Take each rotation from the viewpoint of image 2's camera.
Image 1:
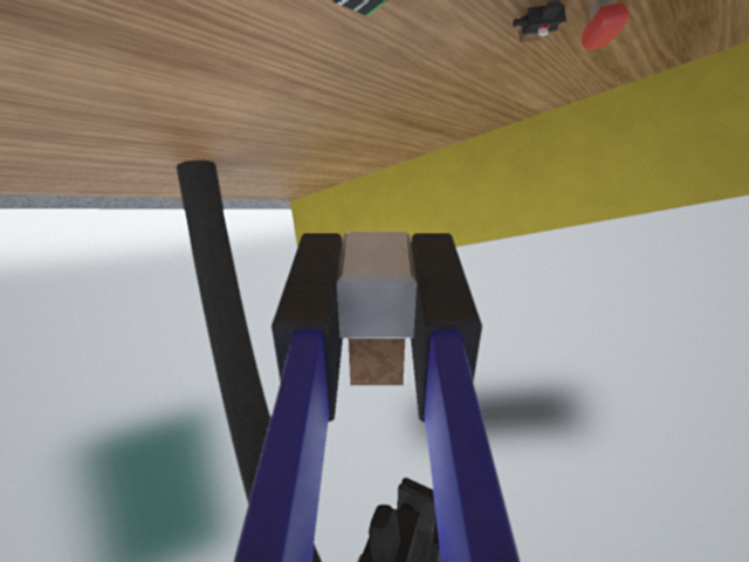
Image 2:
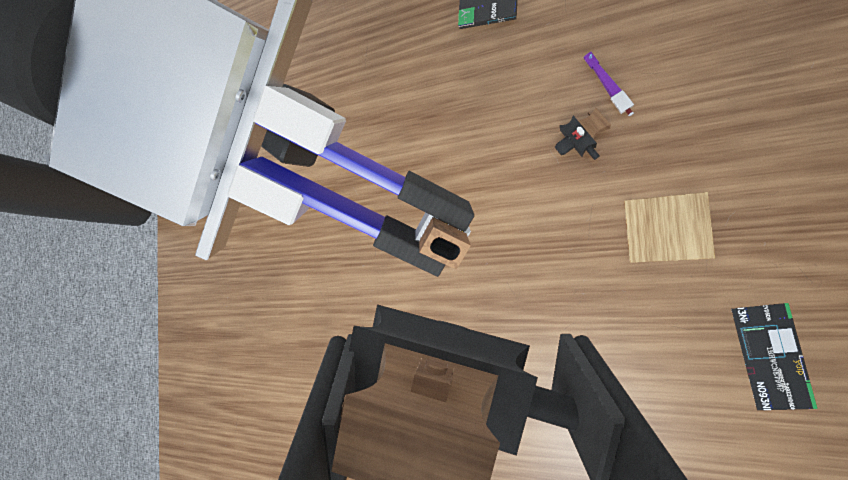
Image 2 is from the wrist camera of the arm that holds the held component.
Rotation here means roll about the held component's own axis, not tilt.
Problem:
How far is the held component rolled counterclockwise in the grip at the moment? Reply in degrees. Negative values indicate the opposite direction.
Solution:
-12
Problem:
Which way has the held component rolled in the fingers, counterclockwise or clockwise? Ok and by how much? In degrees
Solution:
12 degrees clockwise
